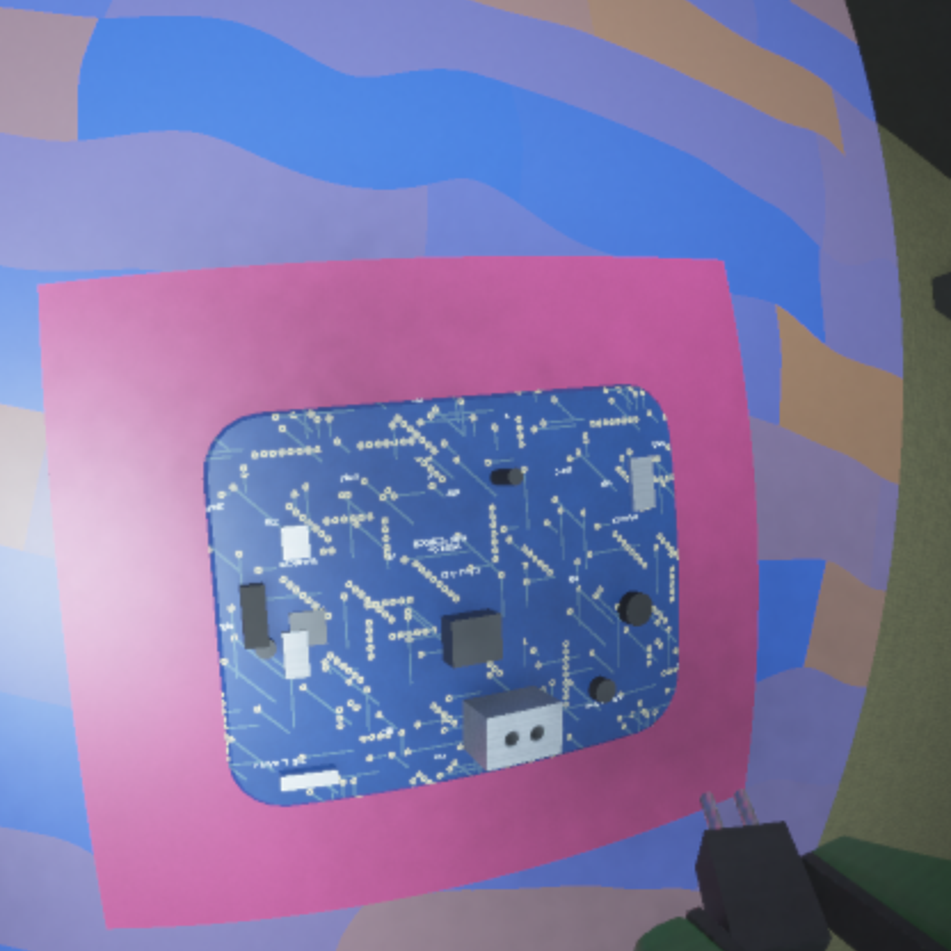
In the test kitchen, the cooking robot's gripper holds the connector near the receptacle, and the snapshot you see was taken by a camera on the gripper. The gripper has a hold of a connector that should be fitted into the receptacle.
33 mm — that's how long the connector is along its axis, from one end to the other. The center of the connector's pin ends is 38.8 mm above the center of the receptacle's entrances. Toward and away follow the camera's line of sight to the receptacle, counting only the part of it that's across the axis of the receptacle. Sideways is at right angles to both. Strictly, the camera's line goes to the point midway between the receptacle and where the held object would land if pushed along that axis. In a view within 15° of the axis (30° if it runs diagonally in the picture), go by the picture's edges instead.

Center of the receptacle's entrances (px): [525, 736]
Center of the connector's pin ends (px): [723, 796]
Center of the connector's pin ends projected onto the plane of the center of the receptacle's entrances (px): [588, 720]
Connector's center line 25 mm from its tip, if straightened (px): [850, 866]
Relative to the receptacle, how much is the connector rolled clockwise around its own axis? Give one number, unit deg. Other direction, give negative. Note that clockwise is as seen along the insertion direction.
1
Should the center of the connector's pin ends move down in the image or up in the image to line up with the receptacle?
Down
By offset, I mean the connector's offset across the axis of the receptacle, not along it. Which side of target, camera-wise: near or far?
Far.
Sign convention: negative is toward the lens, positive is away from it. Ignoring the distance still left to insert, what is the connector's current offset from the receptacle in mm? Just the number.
10.0
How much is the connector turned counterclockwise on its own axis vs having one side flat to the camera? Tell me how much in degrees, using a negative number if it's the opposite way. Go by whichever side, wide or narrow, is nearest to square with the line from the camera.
-27
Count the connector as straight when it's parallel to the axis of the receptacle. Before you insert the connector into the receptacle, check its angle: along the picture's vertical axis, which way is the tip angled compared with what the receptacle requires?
Up
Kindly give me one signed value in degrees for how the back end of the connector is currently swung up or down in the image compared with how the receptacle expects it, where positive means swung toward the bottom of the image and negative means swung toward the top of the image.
+23°
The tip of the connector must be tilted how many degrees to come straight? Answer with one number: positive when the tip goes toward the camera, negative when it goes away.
+16°
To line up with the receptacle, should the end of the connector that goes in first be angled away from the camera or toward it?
toward
